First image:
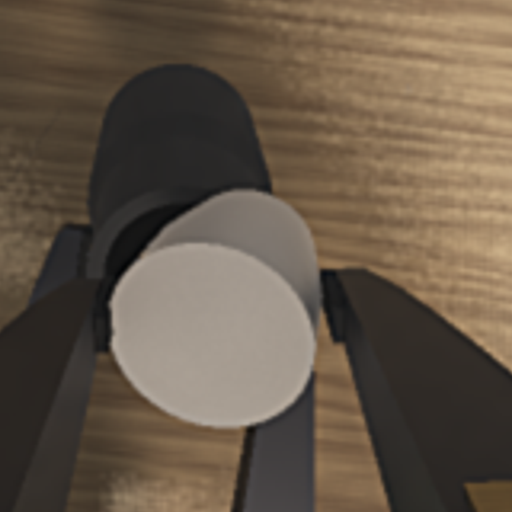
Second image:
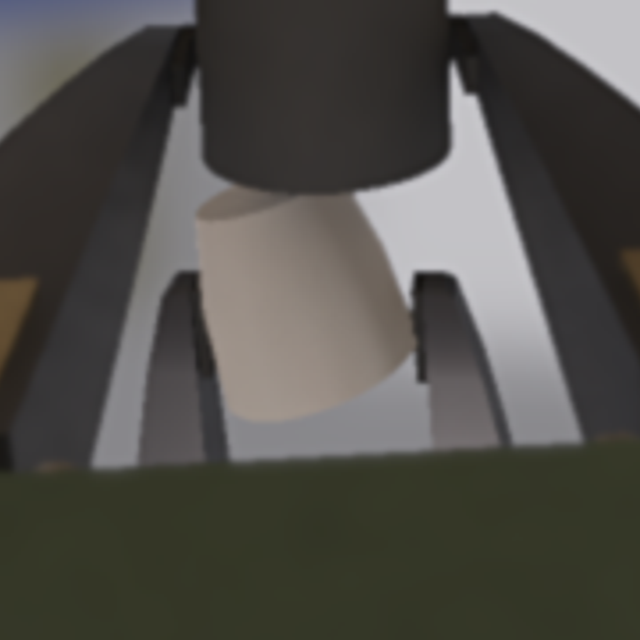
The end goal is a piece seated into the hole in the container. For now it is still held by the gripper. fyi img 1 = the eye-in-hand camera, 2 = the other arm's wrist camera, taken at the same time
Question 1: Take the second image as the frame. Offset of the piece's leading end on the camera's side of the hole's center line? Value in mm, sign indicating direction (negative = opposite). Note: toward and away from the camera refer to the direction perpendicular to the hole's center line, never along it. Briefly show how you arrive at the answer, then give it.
The second image: leading end at (266, 189), hole at (327, 146)
The first image: leading end at (249, 251), hole at (183, 277)
Let g be the gap along the axis, d the offset away from the second image's camera, and s the offset to the right in the second image
s ≈ -9.8 mm
In the second image it looks 6.4 mm out along the axis: 0.94 g - 0.34 d - 0.01 s = 6.4
In the first image it looks -4.2 mm out along the axis: 0.42 g - 0.89 d - 0.19 s = -4.2
Solving: g = 11.1 mm, d = 12.0 mm
So: -12.0
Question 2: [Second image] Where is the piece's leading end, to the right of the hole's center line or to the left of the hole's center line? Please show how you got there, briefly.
Leading end at (266, 189), hole at (327, 146)
Gap along the axis ≈ 11.0 mm
Pushed straight in, it lands at (264, 124)
Its miss has a component of 62.5 px to the left
Scale that way ≈ 6.37 px/mm
Offset = 62.5 / 6.37 = 9.8 mm
So: left
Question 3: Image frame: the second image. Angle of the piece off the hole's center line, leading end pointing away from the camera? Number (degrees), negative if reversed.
+7
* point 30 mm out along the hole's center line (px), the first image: (187, 353)
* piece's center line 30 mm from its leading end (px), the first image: (209, 338)
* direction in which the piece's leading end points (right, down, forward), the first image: [0.20, -0.37, 0.91]
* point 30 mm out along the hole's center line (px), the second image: (334, 332)
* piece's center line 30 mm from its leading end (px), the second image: (322, 363)
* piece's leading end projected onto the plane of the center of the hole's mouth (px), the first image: (245, 228)
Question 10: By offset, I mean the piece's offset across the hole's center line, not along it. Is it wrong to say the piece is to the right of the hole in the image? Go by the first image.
No
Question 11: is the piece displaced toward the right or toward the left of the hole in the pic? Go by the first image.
toward the right
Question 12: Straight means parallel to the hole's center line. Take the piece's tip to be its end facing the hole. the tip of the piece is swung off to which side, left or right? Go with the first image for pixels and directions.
right
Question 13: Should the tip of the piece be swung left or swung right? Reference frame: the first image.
It should be swung left.
